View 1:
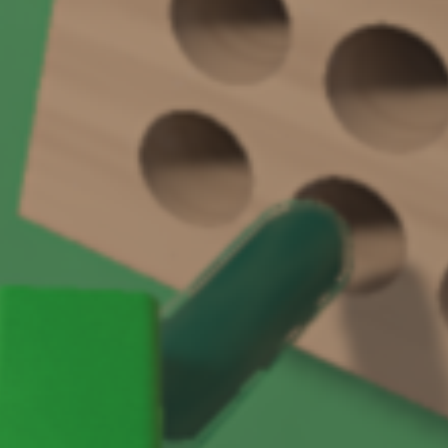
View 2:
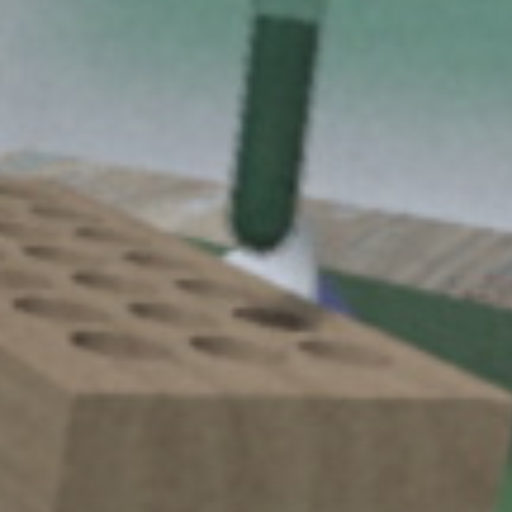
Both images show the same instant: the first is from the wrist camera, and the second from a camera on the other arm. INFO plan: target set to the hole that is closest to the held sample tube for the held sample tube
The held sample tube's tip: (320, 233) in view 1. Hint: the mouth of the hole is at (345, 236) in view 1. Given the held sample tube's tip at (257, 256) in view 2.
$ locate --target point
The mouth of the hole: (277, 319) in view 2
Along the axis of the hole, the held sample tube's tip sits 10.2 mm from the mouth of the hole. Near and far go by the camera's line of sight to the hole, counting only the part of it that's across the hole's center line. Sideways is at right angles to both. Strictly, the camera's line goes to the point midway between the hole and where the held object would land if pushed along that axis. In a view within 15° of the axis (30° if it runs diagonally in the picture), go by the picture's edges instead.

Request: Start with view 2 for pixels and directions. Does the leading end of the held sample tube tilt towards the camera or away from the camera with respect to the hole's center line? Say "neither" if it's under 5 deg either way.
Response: neither
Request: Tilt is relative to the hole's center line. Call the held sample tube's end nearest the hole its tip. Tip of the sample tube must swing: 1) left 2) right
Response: 1
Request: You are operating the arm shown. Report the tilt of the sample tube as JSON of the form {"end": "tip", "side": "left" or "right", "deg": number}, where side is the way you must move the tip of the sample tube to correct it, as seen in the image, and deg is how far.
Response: {"end": "tip", "side": "left", "deg": 3}
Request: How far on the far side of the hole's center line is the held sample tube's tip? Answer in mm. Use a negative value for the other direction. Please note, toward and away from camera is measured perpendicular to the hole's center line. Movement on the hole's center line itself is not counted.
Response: -3.3
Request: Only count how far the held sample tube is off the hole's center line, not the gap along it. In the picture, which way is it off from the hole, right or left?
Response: left
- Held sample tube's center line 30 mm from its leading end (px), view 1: (199, 358)
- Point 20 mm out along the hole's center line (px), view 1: (267, 319)
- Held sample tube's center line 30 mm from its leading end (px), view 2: (281, 68)
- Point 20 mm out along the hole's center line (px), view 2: (300, 199)
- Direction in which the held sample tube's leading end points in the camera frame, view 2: [-0.14, 0.97, 0.18]
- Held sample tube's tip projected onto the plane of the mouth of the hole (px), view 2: (246, 318)
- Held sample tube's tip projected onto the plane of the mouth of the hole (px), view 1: (358, 192)
